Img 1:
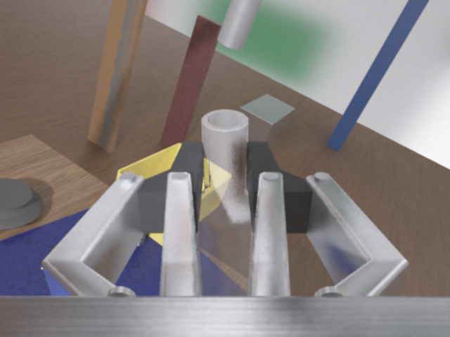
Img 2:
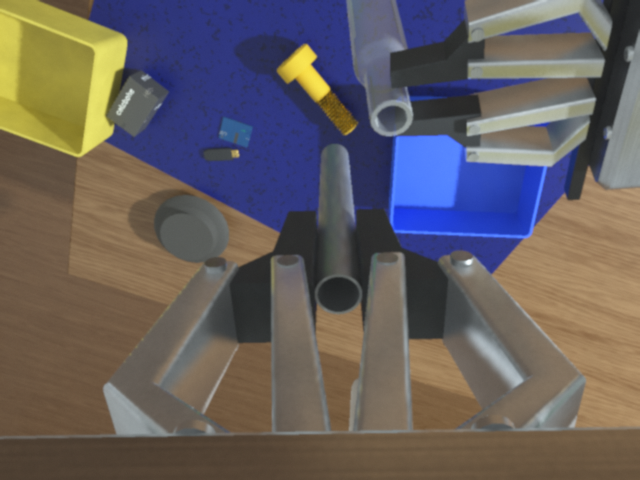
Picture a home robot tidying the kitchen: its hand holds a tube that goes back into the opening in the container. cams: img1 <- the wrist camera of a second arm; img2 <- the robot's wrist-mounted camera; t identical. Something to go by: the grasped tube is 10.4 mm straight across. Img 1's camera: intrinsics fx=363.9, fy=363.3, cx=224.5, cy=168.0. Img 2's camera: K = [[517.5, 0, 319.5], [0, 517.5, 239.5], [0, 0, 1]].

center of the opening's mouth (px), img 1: [224, 119]
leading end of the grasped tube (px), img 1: [229, 43]
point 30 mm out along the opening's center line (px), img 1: [224, 34]
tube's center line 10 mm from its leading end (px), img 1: [239, 18]
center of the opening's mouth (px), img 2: [391, 119]
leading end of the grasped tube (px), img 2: [334, 157]
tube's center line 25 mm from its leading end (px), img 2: [335, 180]
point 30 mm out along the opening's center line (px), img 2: [400, 167]
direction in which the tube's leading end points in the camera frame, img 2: [0.02, -0.46, 0.89]
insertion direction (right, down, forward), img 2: [-0.01, -0.74, 0.67]
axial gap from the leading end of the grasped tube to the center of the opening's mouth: 20.5 mm
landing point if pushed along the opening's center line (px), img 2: [333, 125]
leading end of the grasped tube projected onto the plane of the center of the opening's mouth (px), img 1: [229, 93]
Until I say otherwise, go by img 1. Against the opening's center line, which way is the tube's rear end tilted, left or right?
right
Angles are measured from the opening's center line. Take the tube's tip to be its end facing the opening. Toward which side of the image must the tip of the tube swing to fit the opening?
Right
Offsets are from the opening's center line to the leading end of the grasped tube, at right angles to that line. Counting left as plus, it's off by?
-1.7 mm
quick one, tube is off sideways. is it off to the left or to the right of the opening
to the right
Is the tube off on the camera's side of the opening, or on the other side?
the other side
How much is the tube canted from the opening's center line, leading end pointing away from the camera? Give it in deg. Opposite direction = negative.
2
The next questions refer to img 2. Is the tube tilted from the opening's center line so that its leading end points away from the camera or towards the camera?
away
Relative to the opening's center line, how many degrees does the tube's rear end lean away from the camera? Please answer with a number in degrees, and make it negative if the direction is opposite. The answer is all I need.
-21
